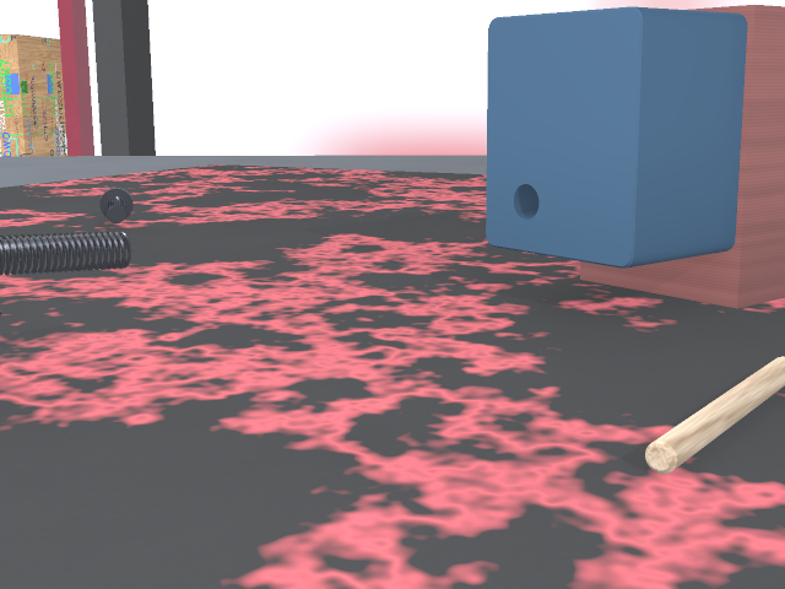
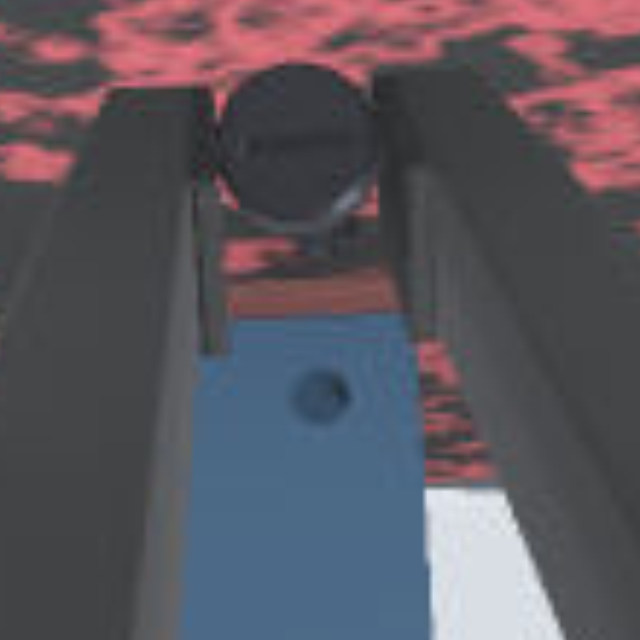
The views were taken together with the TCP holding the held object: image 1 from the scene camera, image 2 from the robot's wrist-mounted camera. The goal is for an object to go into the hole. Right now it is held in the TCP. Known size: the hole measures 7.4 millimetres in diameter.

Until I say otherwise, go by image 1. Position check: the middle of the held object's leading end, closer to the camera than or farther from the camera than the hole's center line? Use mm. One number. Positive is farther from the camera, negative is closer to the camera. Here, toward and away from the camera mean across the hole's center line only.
1.7

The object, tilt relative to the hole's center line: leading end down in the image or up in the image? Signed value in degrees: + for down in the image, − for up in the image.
3

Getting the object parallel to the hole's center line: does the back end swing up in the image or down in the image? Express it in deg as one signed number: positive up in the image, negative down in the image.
-3

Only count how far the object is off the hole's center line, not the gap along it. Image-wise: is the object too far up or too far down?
Too far down

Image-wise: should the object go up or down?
Up

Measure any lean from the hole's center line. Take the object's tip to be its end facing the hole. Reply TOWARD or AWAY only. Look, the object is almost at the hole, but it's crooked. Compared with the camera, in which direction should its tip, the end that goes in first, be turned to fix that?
TOWARD

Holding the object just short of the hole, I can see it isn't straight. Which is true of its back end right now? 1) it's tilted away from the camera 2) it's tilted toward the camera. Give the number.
2
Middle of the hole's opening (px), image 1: [526, 201]
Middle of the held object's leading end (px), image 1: [124, 249]
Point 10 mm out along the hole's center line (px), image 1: [490, 205]
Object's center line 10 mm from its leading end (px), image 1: [63, 252]
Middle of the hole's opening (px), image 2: [319, 397]
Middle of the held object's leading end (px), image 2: [323, 225]
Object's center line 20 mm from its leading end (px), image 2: [308, 180]
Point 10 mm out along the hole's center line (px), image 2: [318, 384]
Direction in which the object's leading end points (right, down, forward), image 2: [0.05, 0.31, 0.95]
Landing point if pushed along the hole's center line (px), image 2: [331, 385]
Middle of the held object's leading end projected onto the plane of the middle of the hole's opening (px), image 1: [520, 207]
